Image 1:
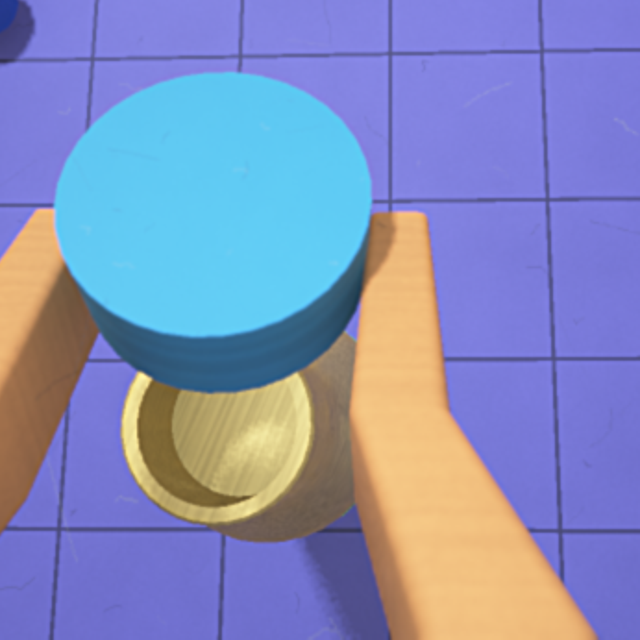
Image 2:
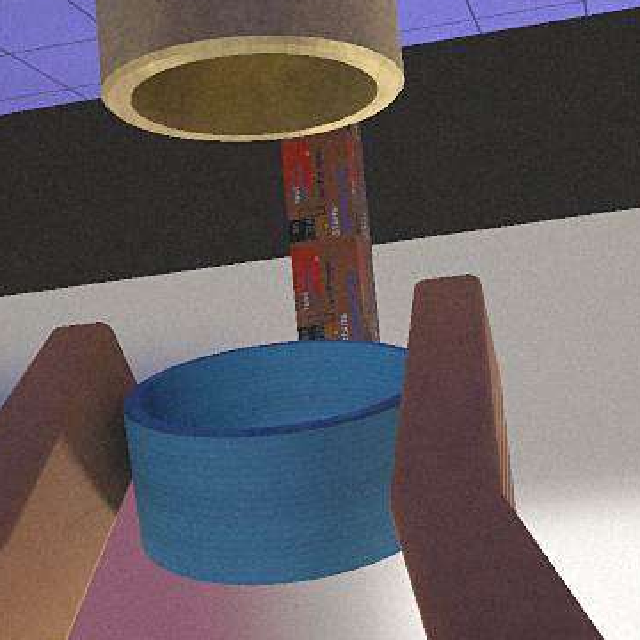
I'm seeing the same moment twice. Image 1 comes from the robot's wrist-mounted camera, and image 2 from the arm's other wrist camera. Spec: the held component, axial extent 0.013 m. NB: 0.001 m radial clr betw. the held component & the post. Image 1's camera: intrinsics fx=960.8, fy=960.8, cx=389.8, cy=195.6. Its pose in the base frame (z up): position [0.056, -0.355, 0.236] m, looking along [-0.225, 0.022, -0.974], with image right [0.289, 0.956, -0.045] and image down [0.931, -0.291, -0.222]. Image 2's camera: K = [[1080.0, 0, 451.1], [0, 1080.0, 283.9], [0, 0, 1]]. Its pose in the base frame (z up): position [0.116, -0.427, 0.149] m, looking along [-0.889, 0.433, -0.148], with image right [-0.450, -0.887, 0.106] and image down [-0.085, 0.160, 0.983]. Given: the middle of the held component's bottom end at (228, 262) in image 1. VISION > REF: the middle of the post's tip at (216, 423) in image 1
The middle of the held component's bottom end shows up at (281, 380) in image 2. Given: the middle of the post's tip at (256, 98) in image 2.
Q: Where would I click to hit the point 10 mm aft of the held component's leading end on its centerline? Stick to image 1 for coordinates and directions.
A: (218, 209)
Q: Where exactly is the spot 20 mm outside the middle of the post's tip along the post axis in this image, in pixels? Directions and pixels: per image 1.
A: (170, 425)
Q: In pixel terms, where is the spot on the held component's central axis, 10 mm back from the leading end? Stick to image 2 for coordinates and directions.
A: (292, 484)
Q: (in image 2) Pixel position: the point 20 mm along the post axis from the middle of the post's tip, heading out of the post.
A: (277, 354)
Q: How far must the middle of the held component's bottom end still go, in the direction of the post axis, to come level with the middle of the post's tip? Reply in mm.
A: 20.6 mm
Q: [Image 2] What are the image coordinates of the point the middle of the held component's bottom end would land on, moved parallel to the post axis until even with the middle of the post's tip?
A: (263, 157)
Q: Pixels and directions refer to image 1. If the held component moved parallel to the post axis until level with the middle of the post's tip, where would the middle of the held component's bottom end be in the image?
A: (264, 289)
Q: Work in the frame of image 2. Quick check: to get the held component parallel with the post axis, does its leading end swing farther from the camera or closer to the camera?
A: farther
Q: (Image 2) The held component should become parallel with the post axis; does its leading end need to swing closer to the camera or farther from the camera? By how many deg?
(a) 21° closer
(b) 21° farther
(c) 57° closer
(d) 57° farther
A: b
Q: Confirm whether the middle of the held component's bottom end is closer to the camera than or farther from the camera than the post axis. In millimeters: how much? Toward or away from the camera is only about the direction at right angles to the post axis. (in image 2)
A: farther, 16.5 mm
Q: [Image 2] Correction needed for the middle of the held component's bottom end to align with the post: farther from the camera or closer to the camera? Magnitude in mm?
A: closer, 16.5 mm
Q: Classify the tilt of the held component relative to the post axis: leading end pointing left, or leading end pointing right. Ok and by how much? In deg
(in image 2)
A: left, 1°
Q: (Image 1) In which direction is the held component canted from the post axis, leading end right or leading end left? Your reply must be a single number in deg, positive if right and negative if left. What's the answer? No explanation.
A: -5
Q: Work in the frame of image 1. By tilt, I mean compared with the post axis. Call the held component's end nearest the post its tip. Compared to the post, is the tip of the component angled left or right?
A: Left.
